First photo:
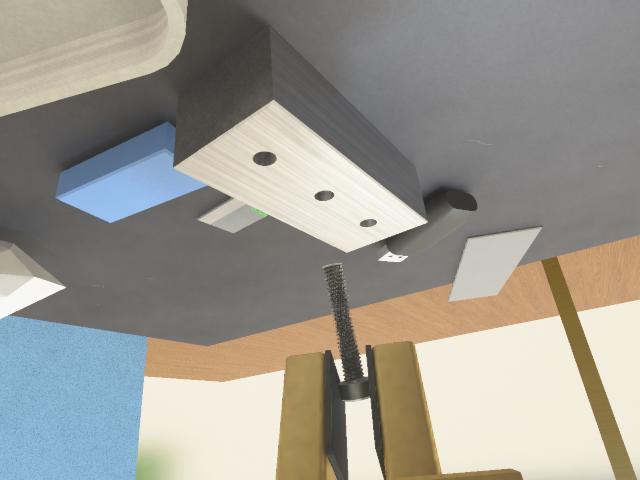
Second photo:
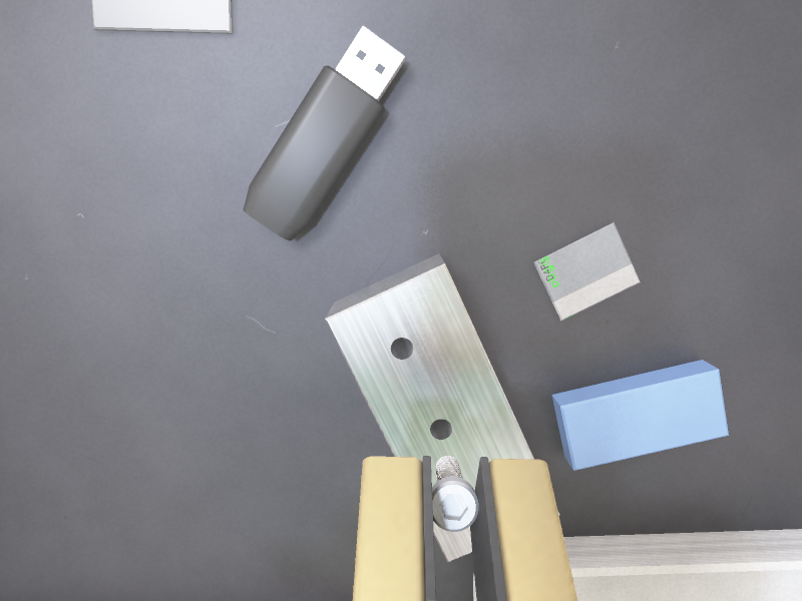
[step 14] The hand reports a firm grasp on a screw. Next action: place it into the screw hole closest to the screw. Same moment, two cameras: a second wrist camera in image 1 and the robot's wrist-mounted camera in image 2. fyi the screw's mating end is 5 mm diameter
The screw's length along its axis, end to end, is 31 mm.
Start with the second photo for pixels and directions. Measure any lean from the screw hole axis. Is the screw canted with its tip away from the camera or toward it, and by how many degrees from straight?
Tip away from the camera, 16°
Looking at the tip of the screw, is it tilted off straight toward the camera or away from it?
Away
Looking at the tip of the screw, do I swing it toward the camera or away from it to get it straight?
Toward
